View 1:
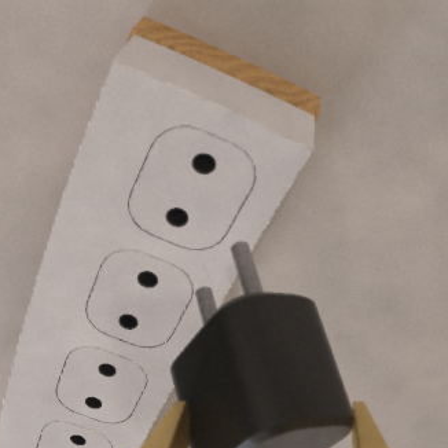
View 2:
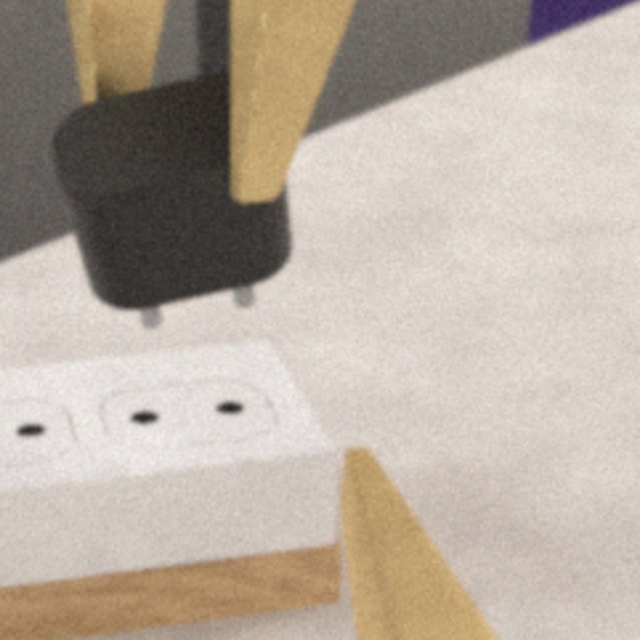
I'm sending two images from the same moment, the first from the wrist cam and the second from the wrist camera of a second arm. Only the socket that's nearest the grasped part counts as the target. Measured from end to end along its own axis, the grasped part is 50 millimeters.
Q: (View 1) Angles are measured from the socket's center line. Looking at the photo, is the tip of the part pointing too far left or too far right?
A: It's pointing too far left.
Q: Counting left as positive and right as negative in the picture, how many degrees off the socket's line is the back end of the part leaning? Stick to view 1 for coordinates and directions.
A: -23.6°
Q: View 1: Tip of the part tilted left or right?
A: Left
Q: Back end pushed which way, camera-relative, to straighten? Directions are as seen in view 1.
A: Toward the camera.
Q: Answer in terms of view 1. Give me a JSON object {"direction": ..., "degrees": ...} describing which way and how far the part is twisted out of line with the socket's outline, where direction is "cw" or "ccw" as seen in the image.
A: {"direction": "cw", "degrees": 2.9}
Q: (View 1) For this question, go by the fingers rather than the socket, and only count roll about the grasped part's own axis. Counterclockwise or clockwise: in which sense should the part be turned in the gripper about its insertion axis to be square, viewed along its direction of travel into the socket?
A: Counterclockwise
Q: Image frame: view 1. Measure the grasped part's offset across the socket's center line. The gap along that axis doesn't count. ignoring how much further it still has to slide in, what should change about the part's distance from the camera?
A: make it closer
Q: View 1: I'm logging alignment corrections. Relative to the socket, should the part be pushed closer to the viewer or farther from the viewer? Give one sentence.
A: It should be pushed closer to the viewer.
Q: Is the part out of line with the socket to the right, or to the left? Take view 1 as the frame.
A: right
